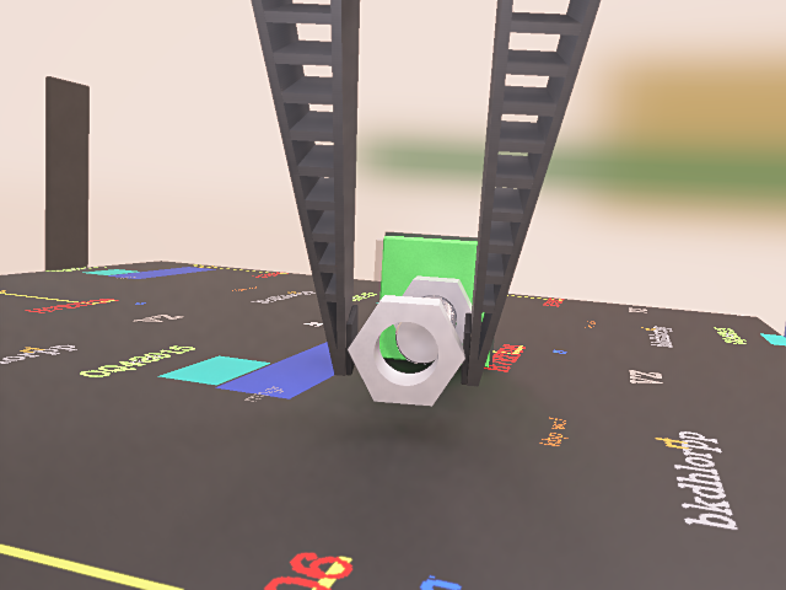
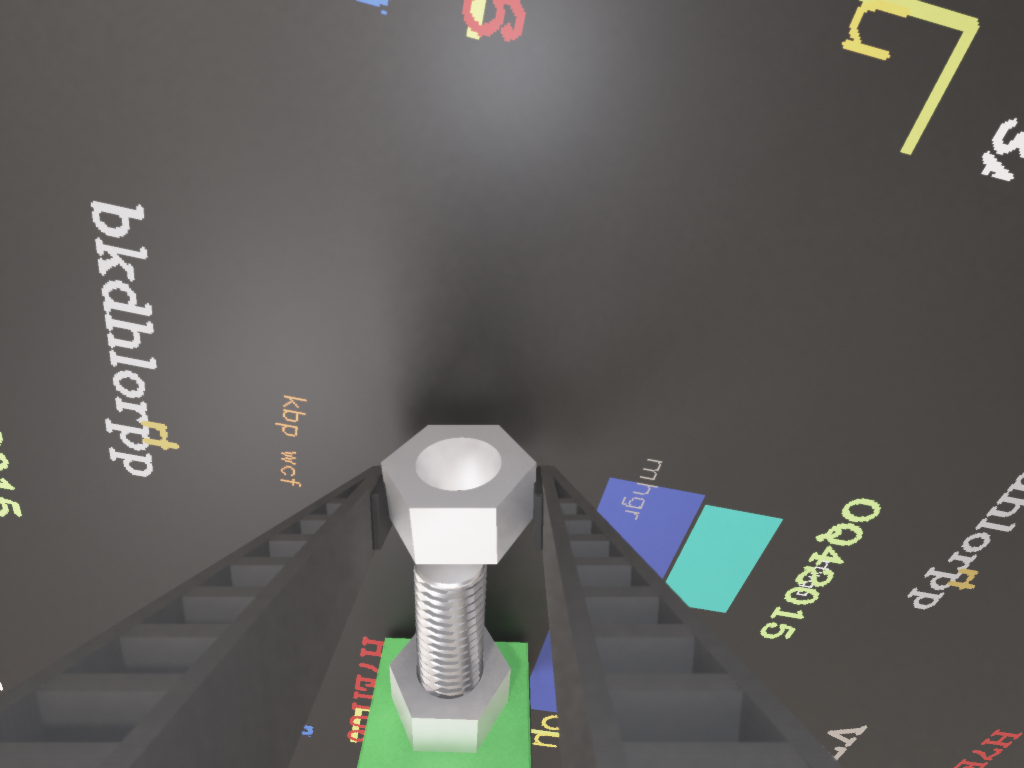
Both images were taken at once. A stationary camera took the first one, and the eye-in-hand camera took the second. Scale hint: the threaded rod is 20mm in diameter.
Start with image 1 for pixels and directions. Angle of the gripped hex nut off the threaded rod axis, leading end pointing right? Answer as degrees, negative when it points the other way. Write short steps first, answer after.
Leading end at (409, 344)
10 mm back along its center line: (407, 349)
If it were straight, that would be at (405, 349)
The difference has a component of 1.7 px right
At about 3.07 px/mm, that's 1.7 / 3.07 = 0.6 mm
Its tail end leans asin(0.6 / 10) = 3° that way, so its leading end points left
Final answer: -3

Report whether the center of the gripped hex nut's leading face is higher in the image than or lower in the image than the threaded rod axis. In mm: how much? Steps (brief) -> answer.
Leading end at (409, 344), threaded rod at (422, 337)
Gap along the axis ≈ 14.7 mm
Pushed straight on, it lands at (414, 336)
Its miss has a component of 1.0 px up in the image
Scale that way ≈ 2.77 px/mm
Offset = 1.0 / 2.77 = 0.4 mm
Final answer: Higher, 0.4 mm

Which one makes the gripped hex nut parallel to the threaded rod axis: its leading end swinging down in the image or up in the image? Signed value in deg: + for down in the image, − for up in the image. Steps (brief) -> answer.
Leading end at (409, 344)
10 mm back along its center line: (407, 349)
If it were straight, that would be at (405, 349)
The difference has a component of 0.0 px down in the image
At about 3.05 px/mm, that's 0.0 / 3.05 = 0.0 mm
Its tail end leans asin(0.0 / 10) = 0° that way
Final answer: 0

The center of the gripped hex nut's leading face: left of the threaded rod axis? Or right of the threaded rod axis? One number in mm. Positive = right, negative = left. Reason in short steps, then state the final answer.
Leading end at (409, 344), threaded rod at (422, 337)
Gap along the axis ≈ 14.7 mm
Pushed straight on, it lands at (414, 336)
Its miss has a component of 7.9 px left
Scale that way ≈ 2.79 px/mm
Offset = 7.9 / 2.79 = 2.8 mm
Final answer: -2.8
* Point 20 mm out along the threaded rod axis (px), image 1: (416, 348)
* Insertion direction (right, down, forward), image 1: [0.14, -0.11, 0.98]
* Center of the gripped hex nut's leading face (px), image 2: (461, 516)
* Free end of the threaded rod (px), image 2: (450, 557)
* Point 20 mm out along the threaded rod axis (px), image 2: (450, 499)
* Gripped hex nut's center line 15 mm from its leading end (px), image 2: (459, 469)
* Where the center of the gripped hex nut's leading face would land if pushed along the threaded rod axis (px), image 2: (461, 558)
